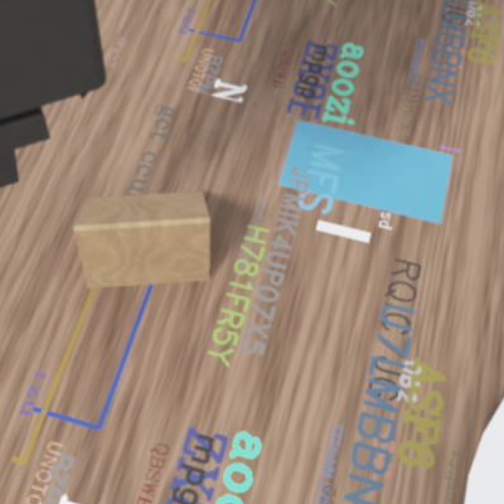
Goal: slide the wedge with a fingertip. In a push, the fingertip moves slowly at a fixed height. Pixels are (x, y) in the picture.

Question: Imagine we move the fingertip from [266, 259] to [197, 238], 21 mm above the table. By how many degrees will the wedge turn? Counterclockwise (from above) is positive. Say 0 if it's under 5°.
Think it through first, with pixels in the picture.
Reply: In the picture, it goes mostly left.
The center of mass is at [145, 233]. Projected to the push's height, it's at [144, 223].
The push's line passes through the center of mass.
Pushing left, through the center of mass, slides it with almost no turn.
Answer: 0
